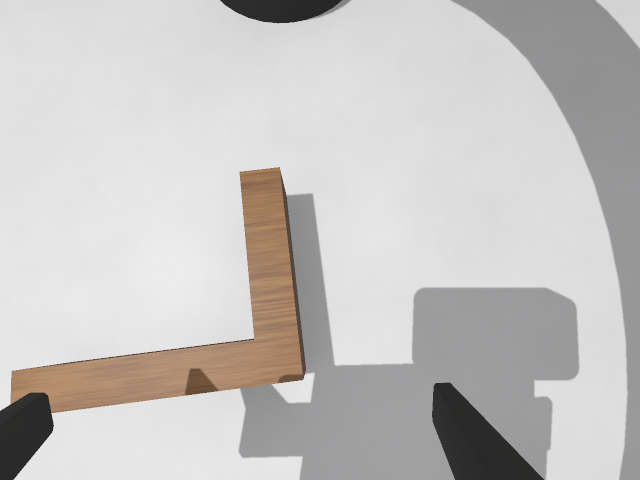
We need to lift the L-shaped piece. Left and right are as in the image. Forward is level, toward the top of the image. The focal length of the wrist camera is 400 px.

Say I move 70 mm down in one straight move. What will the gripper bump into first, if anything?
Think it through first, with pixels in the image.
Path of the gripper's tip: (242, 406) to (275, 371)
Height above the table: 86 mm to 16 mm
After 50 mm, a finger hits the L-shaped piece at (138, 391).
Answer: The L-shaped piece
